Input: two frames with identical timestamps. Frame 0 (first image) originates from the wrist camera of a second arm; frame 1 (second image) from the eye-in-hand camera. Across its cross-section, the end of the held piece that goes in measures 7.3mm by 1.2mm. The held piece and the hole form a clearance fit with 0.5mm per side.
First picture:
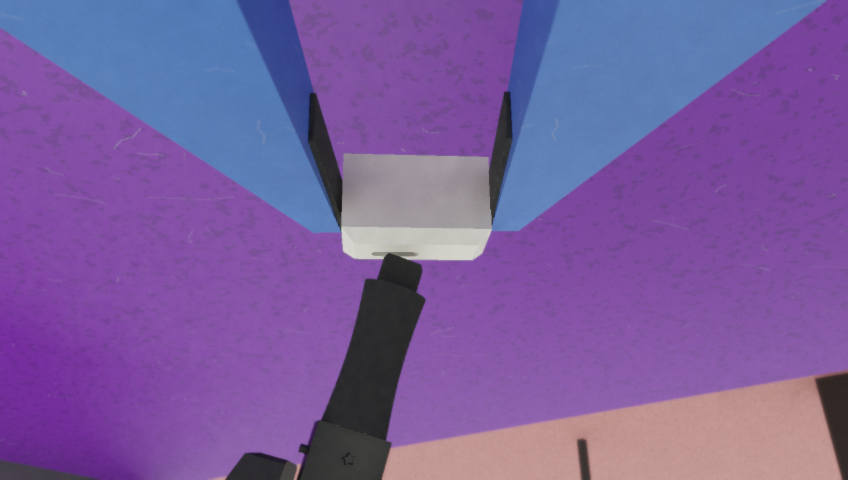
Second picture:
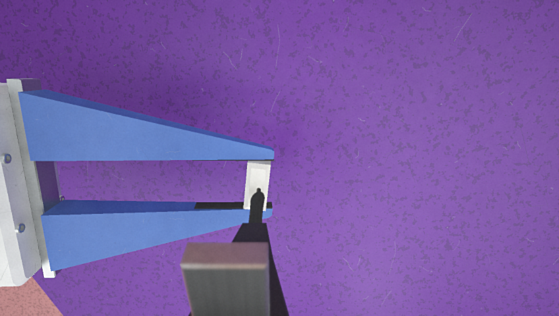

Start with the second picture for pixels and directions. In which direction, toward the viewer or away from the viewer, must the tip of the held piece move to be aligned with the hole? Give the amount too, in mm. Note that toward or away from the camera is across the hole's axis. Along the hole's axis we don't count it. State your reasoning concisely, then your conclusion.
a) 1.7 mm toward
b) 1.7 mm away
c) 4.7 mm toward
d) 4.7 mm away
The second picture: tip at (258, 192), hole at (258, 195)
The first picture: tip at (404, 259), hole at (395, 254)
Let g be the gap along the axis, d the offset away from the second picture's camera, and s the offset to the right in the second picture
s ≈ -0.1 mm
In the second picture it looks -1.2 mm out along the axis: 0.37 g + 0.93 d = -1.2
In the first picture it looks 0.9 mm out along the axis: 0.94 g - 0.02 d + 0.35 s = 0.9
Solving: g = 1.0 mm, d = -1.7 mm
Answer: b
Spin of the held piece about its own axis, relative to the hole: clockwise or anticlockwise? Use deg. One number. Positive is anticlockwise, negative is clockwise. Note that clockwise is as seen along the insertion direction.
-13
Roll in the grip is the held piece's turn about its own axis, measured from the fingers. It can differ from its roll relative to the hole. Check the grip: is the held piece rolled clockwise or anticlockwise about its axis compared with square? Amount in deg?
clockwise, 19°
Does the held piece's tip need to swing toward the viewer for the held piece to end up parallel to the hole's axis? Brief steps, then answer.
If it were straight, the held piece would be seen about 22° from end-on
It's seen about 37° from end-on
Its rear end leans 37 - 22 = 15° away from the viewer, so its tip points toward the viewer
Answer: no
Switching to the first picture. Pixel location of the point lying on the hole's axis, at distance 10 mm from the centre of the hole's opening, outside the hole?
(394, 308)
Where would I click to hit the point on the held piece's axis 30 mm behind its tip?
(354, 427)
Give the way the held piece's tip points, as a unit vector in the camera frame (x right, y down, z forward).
[0.26, -0.90, 0.36]
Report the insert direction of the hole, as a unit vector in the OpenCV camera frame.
[-0.02, -0.93, 0.36]
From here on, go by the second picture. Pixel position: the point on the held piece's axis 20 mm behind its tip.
(255, 219)
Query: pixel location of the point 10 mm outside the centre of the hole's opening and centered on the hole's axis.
(257, 203)
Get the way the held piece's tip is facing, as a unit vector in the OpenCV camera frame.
[0.00, -0.51, 0.86]
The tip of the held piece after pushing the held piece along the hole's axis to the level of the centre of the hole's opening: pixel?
(258, 192)
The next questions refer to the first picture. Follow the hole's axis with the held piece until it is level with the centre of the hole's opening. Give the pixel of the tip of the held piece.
(404, 254)
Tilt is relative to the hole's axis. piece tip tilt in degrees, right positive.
16
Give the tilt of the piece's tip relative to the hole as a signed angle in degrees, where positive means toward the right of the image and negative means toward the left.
+16°
